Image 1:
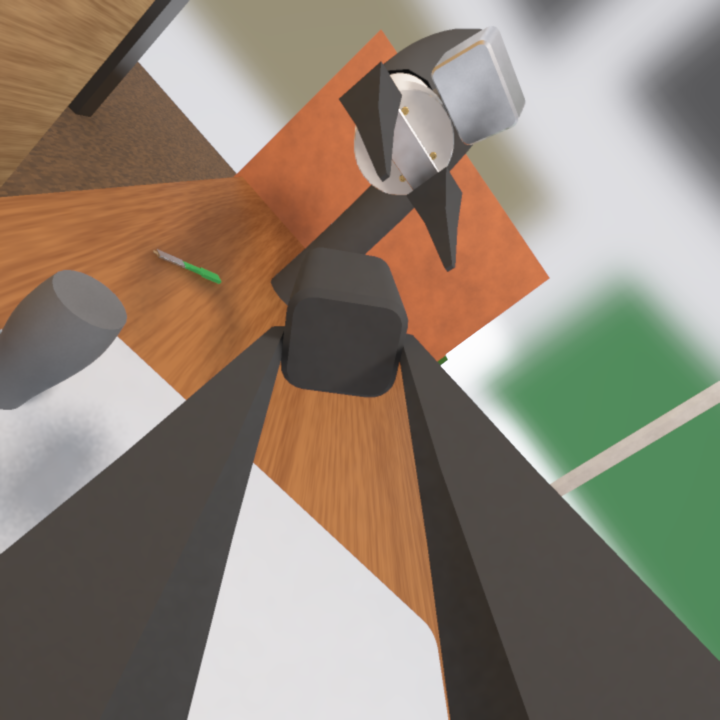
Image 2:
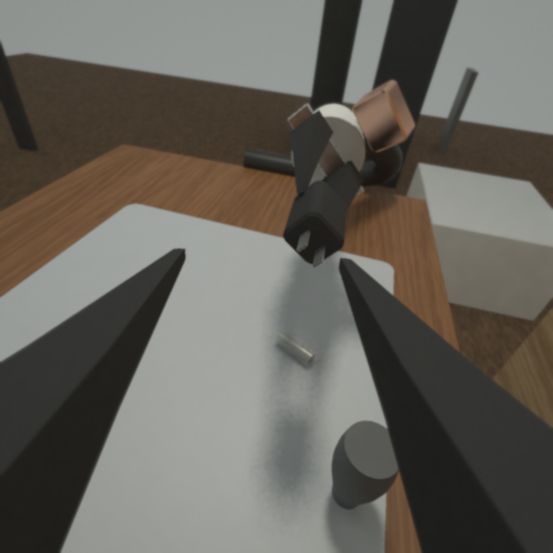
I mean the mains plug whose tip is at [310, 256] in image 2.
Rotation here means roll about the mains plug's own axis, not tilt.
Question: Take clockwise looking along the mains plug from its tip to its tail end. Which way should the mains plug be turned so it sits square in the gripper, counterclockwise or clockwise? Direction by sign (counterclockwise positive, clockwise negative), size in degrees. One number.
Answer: -6
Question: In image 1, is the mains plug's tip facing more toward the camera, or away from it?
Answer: Away
